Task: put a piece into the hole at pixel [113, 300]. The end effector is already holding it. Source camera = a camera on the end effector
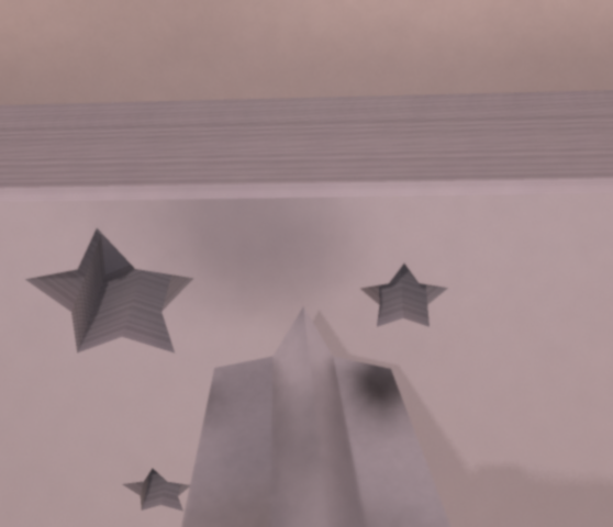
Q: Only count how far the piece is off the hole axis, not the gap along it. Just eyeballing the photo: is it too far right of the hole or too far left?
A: It's too far right.
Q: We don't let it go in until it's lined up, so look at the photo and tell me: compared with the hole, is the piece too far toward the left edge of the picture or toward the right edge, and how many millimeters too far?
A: Toward the right edge, 28.5 mm
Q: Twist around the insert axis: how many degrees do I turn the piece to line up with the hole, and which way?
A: 3°, counterclockwise
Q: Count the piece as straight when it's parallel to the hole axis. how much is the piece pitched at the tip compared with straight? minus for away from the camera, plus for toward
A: -26°
